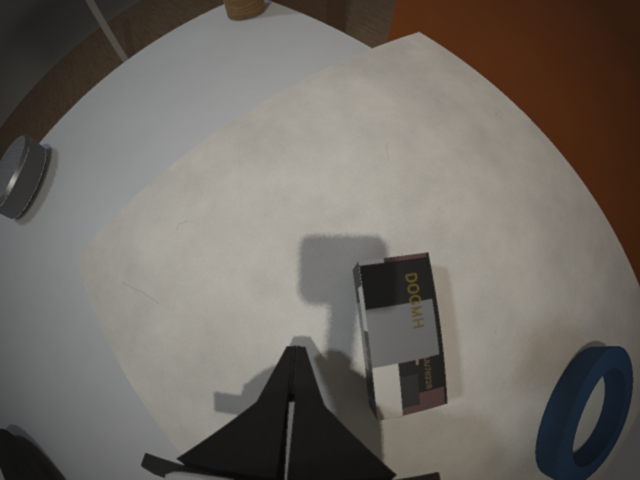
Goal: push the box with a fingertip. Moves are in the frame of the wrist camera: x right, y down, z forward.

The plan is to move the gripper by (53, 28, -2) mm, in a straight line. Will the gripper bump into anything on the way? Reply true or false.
true
